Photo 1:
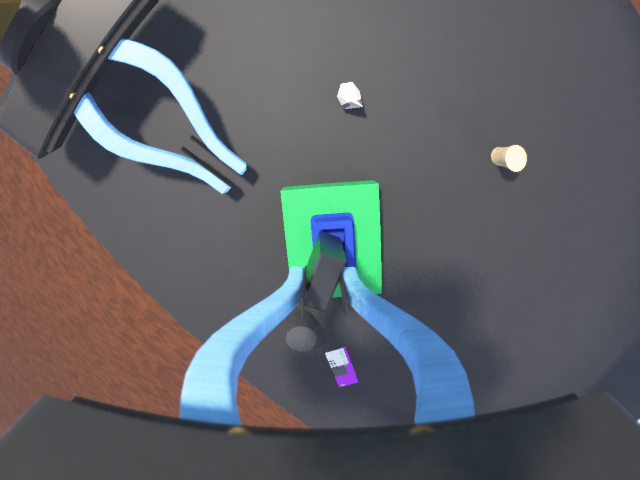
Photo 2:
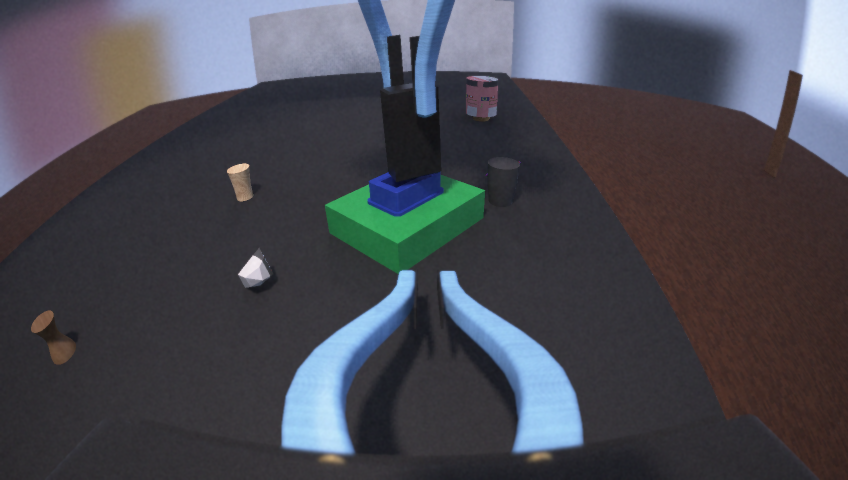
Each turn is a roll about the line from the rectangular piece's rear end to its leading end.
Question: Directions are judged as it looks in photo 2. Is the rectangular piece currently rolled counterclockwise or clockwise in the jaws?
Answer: Clockwise
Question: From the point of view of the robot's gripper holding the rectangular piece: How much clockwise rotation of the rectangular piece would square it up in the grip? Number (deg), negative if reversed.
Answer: -20
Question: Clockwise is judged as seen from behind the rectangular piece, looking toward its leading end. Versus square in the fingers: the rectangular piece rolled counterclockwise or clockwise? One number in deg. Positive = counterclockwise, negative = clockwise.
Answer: -20
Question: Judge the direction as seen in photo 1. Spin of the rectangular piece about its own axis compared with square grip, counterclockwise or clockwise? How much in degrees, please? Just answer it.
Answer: 20° clockwise
